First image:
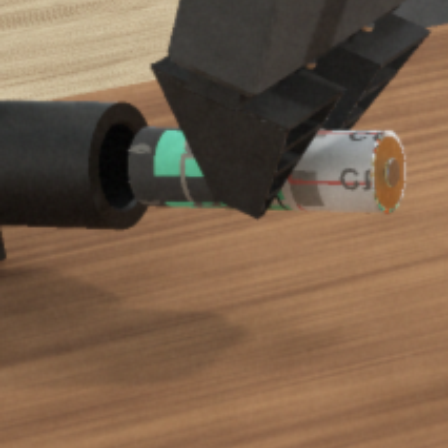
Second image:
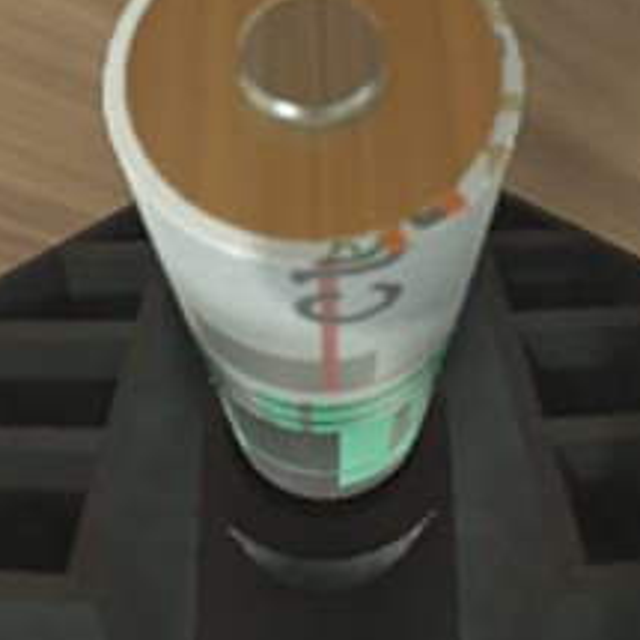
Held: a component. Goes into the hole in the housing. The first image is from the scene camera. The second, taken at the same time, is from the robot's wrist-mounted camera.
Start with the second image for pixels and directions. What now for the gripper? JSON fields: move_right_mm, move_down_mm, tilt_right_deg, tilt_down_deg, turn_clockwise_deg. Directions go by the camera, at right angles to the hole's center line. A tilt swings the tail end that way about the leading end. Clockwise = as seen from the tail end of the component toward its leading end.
{"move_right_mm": -0.2, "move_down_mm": -0.1, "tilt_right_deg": 0, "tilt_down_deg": 0, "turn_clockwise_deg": 0}
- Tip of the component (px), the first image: (147, 166)
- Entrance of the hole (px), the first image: (123, 166)
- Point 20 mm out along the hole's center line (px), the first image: (189, 167)
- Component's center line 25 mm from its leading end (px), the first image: (232, 168)
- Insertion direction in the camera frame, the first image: [-0.95, -0.05, 0.32]
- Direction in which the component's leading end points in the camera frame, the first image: [-0.95, -0.05, 0.31]
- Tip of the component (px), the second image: (326, 406)
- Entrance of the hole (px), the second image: (325, 420)
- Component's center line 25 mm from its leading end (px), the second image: (324, 340)
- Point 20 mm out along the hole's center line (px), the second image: (324, 376)
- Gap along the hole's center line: 0.0076 m
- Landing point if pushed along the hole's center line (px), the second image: (326, 421)
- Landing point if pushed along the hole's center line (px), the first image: (122, 165)
